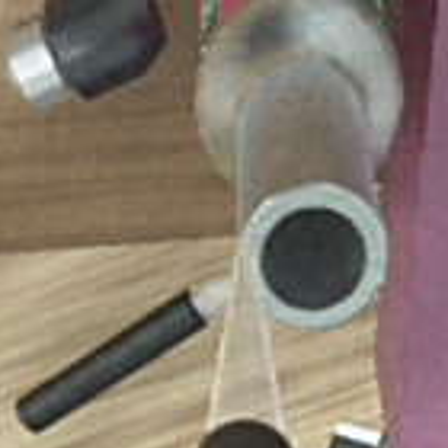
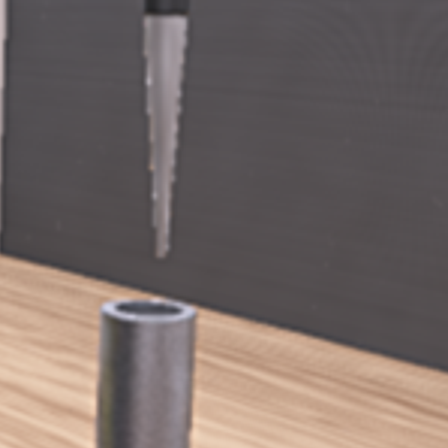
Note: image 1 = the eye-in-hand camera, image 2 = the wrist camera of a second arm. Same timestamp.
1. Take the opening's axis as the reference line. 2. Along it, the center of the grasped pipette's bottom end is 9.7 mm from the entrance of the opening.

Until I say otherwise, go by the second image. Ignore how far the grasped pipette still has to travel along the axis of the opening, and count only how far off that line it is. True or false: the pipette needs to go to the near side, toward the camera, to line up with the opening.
True
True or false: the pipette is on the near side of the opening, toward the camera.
False
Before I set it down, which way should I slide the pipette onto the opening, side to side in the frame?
Left
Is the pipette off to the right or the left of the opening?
It's off to the right.
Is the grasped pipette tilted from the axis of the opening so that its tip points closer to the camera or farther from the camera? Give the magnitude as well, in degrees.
farther, 0.5 deg
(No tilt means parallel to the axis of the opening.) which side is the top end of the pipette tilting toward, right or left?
left
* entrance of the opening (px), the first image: (313, 260)
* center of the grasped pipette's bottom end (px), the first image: (245, 242)
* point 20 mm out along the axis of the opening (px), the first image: (319, 321)
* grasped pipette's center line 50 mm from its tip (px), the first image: (245, 437)
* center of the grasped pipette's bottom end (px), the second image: (161, 257)
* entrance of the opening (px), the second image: (148, 309)
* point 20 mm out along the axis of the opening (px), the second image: (152, 219)
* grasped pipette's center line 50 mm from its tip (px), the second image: (165, 36)
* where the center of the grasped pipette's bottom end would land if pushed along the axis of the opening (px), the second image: (159, 298)
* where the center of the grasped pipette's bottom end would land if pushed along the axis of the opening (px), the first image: (245, 215)
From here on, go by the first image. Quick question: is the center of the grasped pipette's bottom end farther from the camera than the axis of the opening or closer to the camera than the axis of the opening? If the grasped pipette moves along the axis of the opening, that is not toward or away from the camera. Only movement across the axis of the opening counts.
closer
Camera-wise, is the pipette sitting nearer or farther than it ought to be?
nearer
